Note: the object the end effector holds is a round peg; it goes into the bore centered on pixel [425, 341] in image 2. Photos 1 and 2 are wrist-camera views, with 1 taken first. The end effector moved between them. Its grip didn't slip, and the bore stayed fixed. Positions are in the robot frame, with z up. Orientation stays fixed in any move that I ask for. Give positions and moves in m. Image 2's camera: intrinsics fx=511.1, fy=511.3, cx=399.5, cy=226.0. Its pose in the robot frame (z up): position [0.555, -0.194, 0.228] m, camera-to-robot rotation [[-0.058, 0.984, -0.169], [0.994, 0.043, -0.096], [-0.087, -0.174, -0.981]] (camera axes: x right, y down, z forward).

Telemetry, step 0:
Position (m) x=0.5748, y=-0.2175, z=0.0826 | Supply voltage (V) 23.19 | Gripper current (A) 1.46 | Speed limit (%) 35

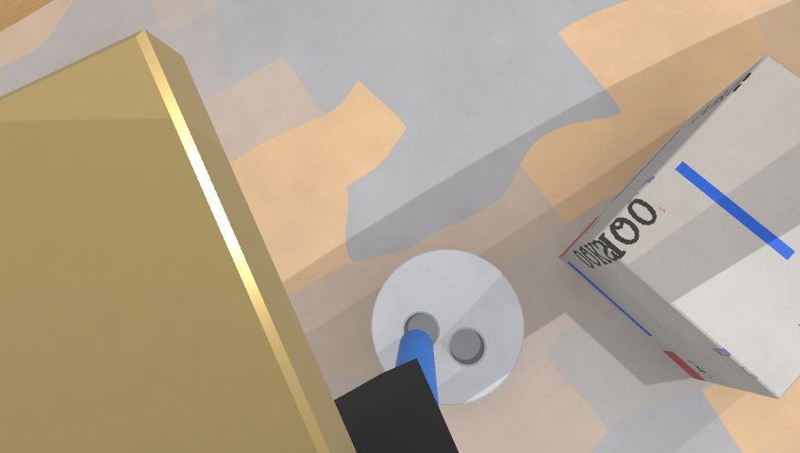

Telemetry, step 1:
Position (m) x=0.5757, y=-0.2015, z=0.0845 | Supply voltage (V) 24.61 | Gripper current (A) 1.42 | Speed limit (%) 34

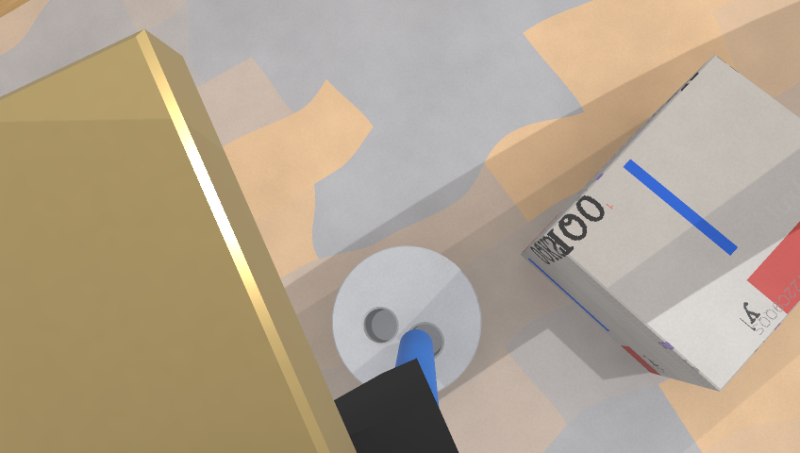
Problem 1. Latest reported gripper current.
1.42 A
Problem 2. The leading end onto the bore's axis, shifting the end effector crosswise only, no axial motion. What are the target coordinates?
x=0.5741, y=-0.1983, z=0.0845
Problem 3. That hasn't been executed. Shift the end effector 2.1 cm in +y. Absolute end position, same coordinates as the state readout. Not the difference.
x=0.5757, y=-0.1805, z=0.0845
